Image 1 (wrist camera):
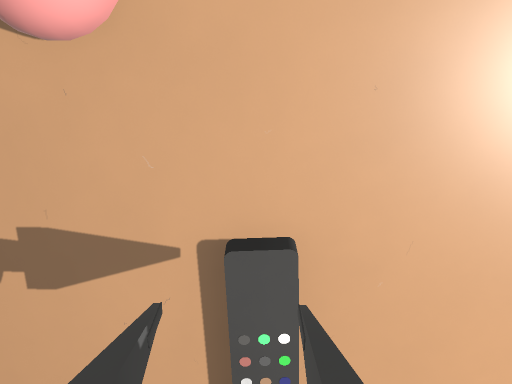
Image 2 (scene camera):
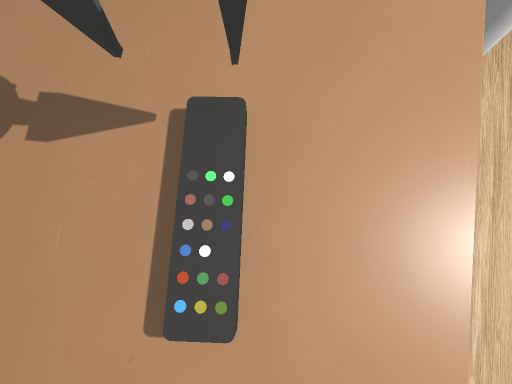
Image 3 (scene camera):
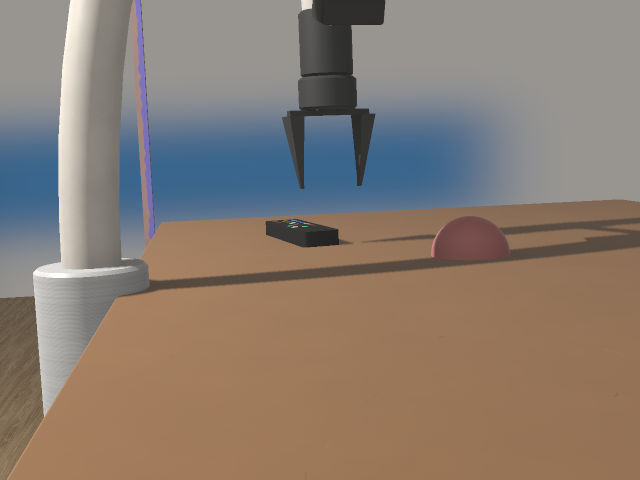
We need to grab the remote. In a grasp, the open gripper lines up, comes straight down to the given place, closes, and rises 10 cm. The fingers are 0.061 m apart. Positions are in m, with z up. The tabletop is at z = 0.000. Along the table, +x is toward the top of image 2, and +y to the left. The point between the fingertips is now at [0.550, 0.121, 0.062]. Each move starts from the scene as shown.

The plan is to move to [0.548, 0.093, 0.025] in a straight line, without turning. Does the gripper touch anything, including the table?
No.

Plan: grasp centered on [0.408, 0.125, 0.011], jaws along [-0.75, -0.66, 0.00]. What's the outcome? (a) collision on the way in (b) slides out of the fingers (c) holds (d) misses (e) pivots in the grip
b

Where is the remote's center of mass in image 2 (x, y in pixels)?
[210, 208]

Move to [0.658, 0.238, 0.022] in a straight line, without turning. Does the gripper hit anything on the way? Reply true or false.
false

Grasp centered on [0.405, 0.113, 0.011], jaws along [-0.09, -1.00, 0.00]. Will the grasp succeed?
Yes.

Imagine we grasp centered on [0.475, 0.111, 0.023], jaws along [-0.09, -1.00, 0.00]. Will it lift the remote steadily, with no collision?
No

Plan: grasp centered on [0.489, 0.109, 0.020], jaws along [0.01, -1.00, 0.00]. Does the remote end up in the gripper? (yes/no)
no

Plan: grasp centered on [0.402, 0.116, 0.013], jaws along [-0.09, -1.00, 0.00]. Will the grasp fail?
No

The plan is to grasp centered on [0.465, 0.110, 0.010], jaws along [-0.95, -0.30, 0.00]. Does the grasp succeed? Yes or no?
No

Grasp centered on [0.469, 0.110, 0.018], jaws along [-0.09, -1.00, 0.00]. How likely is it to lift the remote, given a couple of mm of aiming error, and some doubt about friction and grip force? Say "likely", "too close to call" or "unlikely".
too close to call

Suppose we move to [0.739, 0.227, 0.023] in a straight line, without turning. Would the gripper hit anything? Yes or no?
Yes

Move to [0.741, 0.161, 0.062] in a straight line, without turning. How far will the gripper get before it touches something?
All the way

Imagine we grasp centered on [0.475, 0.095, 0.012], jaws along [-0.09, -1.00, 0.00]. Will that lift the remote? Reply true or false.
false
